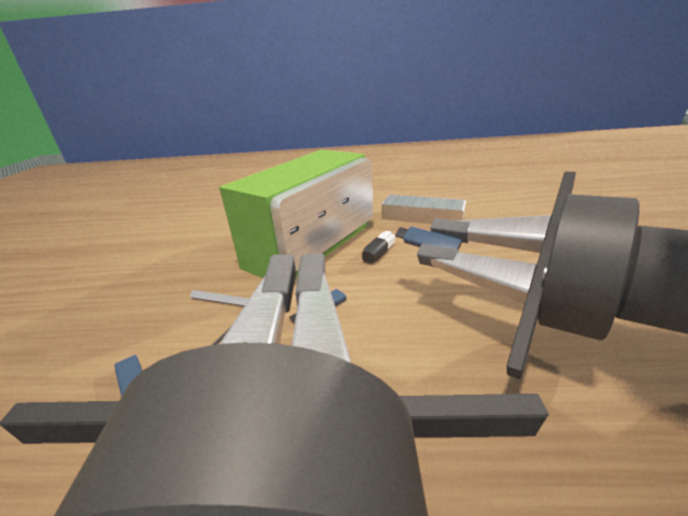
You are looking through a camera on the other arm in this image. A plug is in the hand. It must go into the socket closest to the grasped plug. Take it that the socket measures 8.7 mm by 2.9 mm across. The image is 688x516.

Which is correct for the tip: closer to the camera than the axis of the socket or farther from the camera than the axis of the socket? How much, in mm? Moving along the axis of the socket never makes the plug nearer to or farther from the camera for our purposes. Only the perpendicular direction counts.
1 mm closer

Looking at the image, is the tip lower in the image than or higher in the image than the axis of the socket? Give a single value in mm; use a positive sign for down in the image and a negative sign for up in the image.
0

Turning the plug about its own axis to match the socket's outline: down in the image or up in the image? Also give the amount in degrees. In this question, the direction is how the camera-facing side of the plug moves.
Can't tell exactly from this view: probably between 37.0 degrees up and 1.0 degrees down. I'd look again from closer, or from another side.

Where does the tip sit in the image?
(397, 231)

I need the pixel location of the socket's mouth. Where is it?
(322, 214)

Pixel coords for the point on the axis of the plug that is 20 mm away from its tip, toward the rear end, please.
(426, 239)

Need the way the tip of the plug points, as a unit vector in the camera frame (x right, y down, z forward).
[-0.81, -0.30, 0.50]

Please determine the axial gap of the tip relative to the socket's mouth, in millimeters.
63

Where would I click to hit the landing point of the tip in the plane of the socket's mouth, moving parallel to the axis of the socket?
(321, 214)
